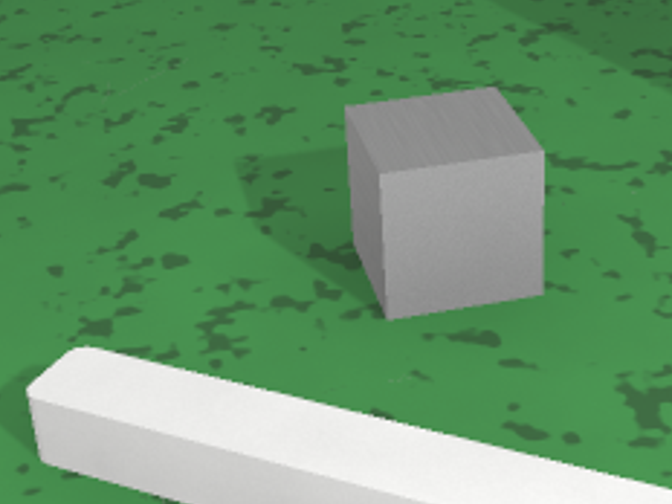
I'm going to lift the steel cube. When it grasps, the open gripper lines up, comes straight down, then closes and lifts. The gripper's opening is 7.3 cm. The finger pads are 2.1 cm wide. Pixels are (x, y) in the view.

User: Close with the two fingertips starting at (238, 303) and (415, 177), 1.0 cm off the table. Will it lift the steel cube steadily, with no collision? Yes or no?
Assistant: No
